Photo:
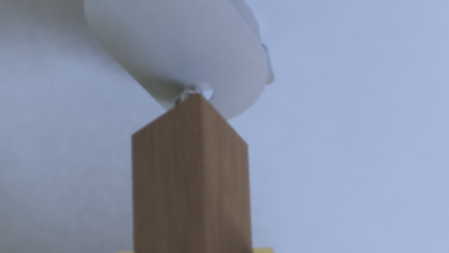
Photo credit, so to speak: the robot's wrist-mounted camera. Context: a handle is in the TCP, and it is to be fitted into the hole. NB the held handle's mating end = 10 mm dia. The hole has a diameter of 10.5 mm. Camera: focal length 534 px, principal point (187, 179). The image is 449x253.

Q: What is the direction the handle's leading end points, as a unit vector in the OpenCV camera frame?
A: [-0.02, -0.69, 0.73]

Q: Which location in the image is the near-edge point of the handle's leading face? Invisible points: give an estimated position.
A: (188, 90)

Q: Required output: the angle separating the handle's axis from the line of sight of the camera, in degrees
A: 35.2 degrees

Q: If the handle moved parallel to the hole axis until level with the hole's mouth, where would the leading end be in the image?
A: (188, 96)

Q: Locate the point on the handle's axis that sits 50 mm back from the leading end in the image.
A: (192, 206)

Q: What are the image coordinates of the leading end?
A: (188, 102)

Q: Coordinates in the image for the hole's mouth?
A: (198, 94)

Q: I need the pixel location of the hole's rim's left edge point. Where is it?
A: (183, 95)

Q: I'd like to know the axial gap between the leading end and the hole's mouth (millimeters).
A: 3.4 mm

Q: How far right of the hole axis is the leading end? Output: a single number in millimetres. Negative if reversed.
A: -3.5

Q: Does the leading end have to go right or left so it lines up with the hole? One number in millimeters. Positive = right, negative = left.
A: 3.5

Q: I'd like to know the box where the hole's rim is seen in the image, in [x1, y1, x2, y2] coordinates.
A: [183, 81, 213, 106]

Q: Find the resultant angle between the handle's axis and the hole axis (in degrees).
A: 0.0 degrees
